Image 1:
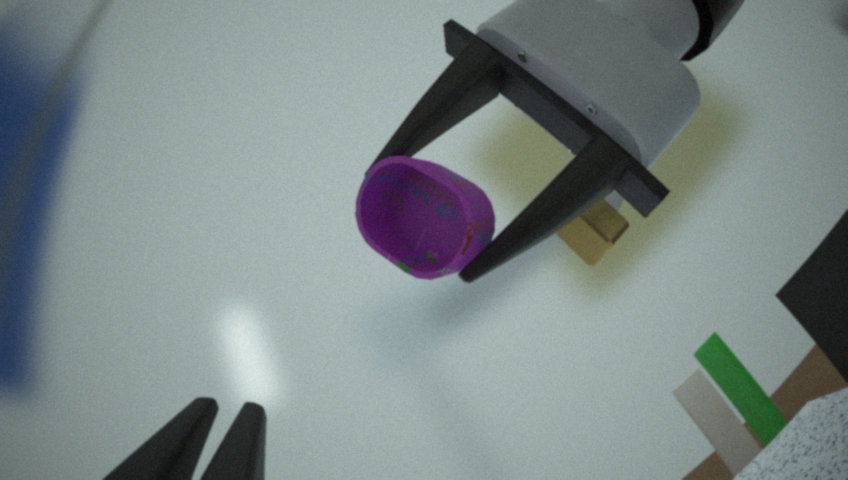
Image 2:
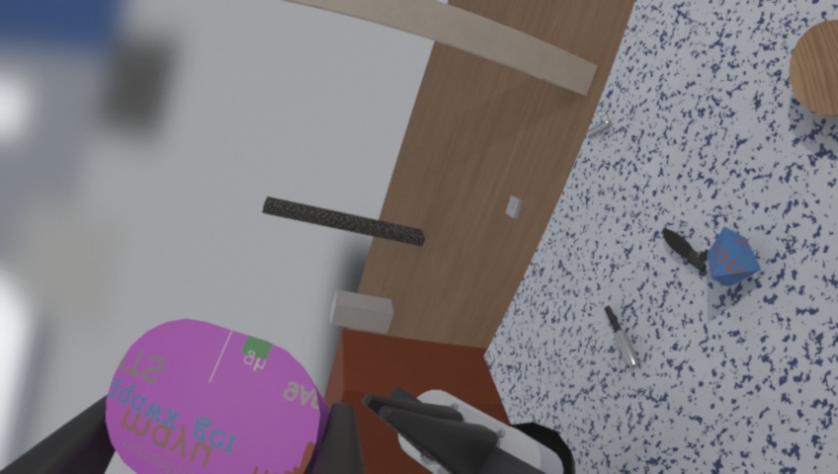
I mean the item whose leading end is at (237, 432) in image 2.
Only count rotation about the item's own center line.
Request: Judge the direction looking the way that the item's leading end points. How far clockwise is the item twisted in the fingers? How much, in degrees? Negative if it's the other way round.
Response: 13.0
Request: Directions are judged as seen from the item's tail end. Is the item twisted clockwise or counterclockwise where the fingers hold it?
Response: Clockwise
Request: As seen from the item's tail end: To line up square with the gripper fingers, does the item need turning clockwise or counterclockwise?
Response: Counterclockwise
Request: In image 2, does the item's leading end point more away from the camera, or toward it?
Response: Away
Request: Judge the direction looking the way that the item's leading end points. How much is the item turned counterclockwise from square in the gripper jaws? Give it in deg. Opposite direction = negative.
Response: -13.0
